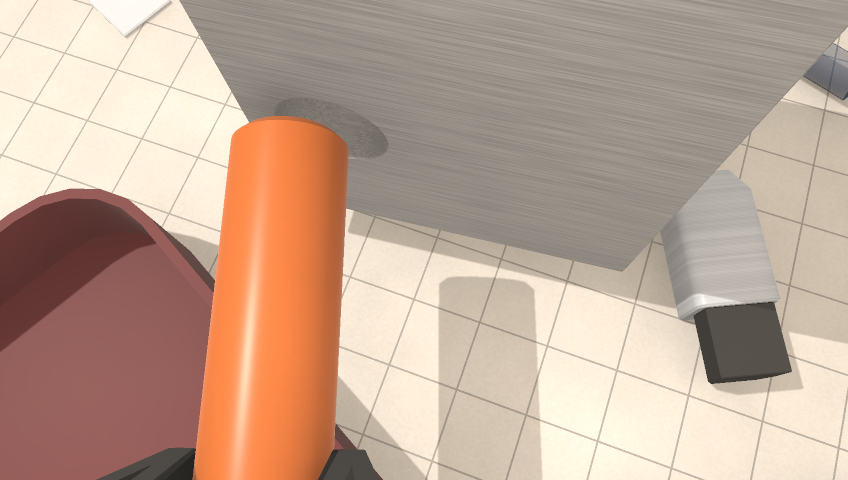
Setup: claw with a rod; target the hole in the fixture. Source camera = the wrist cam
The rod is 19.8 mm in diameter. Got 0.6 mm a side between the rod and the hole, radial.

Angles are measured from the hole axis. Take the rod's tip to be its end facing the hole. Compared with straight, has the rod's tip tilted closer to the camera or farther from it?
Farther from the camera.
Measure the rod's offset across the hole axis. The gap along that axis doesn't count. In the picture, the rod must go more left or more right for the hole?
More right
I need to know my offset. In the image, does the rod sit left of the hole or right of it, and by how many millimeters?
Left of it, 6.0 mm
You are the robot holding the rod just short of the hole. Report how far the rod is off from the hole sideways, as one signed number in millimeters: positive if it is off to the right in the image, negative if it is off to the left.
-6.0 mm
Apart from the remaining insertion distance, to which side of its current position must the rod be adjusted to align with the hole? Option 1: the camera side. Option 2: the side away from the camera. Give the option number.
2
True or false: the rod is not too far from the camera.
True
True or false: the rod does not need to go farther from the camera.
False
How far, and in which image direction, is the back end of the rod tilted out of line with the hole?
13° to the right
